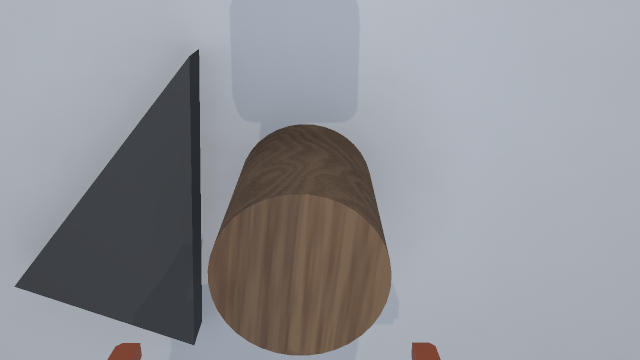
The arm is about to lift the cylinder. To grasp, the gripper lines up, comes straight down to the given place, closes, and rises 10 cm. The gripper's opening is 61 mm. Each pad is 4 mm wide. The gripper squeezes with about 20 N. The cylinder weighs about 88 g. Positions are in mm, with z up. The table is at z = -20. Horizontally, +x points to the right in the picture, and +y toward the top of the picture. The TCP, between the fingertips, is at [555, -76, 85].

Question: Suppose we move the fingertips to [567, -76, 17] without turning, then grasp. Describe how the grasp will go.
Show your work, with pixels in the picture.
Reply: Open fingertips: [234, 222] and [417, 222]
Their height above the table: 37 mm
Way in: a finger hits the cylinder at [217, 267].
Answer: A finger hits the cylinder on the way in.

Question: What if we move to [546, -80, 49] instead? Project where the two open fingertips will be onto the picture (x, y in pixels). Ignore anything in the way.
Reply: [148, 281] and [362, 281]

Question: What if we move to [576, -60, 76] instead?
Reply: [238, 268] and [503, 267]
